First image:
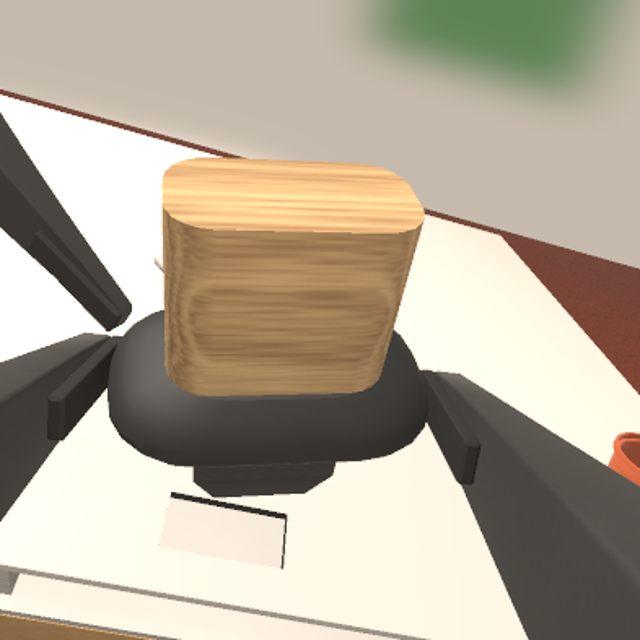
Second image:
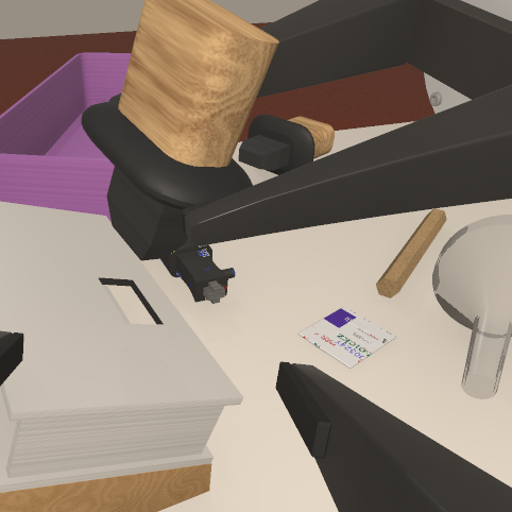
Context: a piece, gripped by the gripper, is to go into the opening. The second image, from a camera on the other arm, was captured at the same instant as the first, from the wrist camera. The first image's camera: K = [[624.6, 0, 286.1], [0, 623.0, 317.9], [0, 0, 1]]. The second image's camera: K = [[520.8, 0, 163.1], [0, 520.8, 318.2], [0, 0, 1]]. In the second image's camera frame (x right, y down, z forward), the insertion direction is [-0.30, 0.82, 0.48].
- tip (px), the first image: [257, 477]
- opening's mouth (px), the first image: [226, 529]
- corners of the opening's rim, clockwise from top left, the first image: [171, 491], [287, 514], [283, 569], [158, 546]
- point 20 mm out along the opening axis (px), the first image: [242, 485]
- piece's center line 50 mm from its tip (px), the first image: [280, 293]
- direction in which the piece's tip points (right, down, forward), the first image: [-0.11, 0.77, 0.63]
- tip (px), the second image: [137, 241]
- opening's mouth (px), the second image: [129, 300]
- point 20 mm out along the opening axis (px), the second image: [146, 248]
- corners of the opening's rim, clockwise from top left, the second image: [97, 277], [132, 279], [164, 324], [125, 323]
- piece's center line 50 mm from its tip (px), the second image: [187, 87]
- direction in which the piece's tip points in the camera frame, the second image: [-0.30, 0.73, 0.61]
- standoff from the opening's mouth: 20.7 mm
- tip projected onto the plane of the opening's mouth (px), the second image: [121, 295]
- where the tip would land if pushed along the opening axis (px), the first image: [239, 523]
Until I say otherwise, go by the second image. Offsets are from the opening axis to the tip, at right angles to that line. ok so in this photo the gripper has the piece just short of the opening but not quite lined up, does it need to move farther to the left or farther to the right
farther to the right
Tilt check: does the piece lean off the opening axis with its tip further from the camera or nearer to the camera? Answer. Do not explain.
further
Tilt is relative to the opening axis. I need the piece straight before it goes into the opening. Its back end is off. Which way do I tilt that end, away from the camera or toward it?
Away from the camera.
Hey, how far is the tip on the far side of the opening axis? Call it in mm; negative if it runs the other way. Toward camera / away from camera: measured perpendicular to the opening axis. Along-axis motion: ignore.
1.5
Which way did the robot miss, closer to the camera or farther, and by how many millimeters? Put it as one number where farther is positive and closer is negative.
+1.5 mm
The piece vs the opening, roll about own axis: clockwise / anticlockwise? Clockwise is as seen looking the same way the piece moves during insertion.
anticlockwise
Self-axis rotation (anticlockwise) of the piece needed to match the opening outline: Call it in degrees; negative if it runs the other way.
-11
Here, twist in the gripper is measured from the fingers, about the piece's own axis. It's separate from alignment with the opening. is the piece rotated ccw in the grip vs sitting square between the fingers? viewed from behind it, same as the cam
yes
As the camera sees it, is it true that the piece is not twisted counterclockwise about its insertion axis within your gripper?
No
